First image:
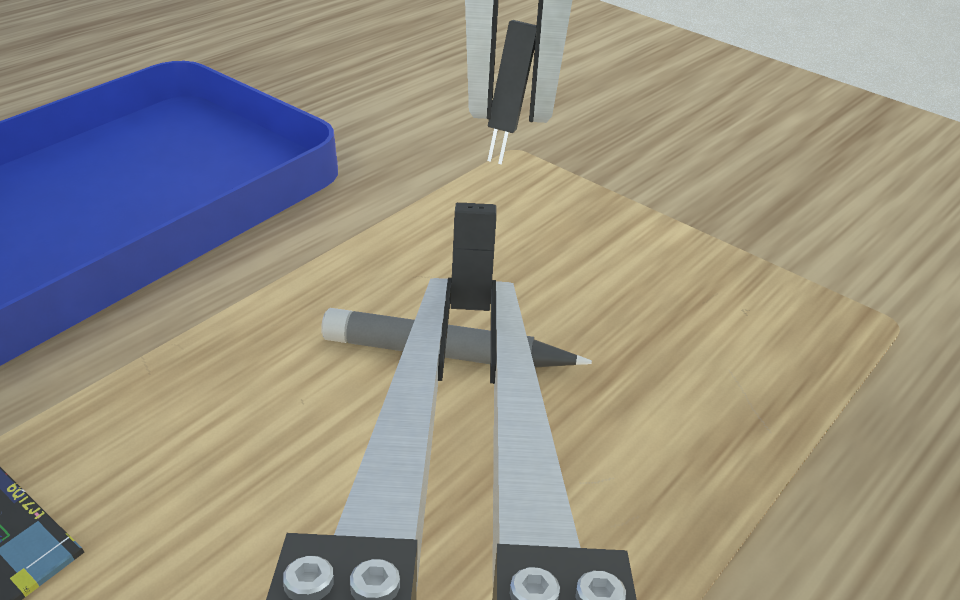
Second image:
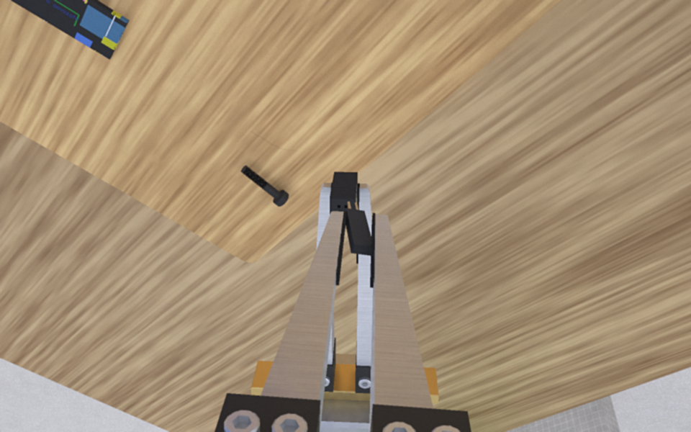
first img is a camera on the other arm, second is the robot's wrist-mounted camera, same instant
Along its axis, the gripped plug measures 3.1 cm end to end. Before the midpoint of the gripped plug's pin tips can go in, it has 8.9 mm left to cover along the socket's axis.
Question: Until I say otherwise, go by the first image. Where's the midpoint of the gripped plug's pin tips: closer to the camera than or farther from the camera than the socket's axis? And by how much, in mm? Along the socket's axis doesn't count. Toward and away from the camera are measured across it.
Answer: 6.0 mm farther
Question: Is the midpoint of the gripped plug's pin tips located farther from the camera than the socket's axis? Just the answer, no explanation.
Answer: yes
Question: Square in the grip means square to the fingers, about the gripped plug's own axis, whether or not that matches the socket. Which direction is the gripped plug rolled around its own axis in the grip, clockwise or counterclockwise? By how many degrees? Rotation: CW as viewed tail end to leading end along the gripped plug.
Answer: Unclear from this view: probably between 19° clockwise and 9° counterclockwise. A closer look or another angle would help.
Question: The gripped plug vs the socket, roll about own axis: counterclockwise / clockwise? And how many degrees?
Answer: Can't tell exactly from this view: somewhere between 29° clockwise and 0°. A closer look or another angle would help.
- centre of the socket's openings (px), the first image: [475, 207]
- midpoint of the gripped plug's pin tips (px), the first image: [494, 162]
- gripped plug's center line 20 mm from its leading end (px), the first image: [513, 73]
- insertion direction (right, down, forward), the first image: [-0.06, 0.91, 0.41]
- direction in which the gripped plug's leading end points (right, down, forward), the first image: [-0.20, 0.89, 0.41]
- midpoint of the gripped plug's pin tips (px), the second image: [351, 203]
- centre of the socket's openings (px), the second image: [342, 206]
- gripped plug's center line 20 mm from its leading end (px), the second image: [358, 232]
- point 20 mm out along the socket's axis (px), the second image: [339, 234]
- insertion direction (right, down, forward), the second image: [0.05, -0.46, 0.89]
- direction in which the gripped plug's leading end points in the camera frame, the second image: [-0.09, -0.47, 0.88]
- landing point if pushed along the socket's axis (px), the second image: [353, 191]
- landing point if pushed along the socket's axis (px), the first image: [492, 200]
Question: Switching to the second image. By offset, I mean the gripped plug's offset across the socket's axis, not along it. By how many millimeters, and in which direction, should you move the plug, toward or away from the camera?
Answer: 6.3 mm away from the camera
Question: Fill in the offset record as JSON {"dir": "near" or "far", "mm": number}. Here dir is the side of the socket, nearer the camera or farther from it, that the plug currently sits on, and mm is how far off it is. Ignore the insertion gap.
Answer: {"dir": "near", "mm": 6.3}
